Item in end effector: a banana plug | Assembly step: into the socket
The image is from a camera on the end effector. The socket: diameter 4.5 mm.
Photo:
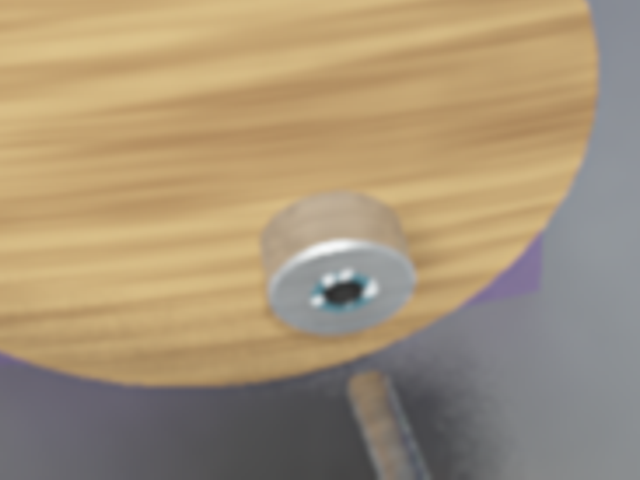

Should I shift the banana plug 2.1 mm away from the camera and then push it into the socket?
No. Swing the banana plug's tail end 6° left, pivoting on its tip. Then make that move, and push it straight in.
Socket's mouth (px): (343,292)
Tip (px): (365,379)
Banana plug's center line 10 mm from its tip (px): (398,463)
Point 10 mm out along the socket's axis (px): (360,369)
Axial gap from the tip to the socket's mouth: 12.8 mm
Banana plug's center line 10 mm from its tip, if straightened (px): (386,466)
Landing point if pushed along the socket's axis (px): (342,279)
